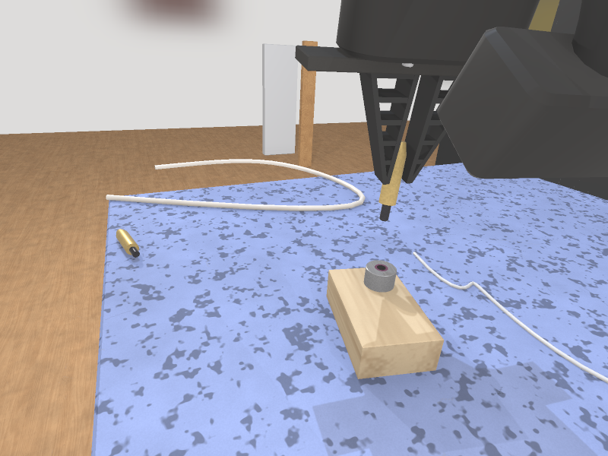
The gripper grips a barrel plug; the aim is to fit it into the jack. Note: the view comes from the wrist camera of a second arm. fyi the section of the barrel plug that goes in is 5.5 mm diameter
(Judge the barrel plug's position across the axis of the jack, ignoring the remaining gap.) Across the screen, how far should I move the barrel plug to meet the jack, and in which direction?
3 mm to the right

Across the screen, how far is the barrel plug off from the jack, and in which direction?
3 mm to the left

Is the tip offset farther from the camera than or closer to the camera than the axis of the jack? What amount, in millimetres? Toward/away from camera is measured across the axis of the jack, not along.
farther, 5 mm

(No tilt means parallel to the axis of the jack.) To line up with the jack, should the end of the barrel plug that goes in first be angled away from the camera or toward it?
away

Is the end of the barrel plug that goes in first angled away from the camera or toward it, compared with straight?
toward

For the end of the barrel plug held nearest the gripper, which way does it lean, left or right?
right

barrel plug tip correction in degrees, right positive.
3

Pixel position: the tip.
(383, 220)

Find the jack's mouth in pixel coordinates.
(381, 267)

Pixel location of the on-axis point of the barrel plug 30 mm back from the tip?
(393, 172)

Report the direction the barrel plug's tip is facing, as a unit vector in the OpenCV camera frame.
[-0.12, 0.93, 0.34]

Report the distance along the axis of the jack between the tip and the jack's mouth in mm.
31 mm

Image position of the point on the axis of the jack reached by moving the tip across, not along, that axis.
(388, 224)

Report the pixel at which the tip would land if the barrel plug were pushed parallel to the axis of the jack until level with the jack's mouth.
(377, 263)

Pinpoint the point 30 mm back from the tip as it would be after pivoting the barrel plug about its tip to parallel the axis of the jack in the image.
(390, 172)
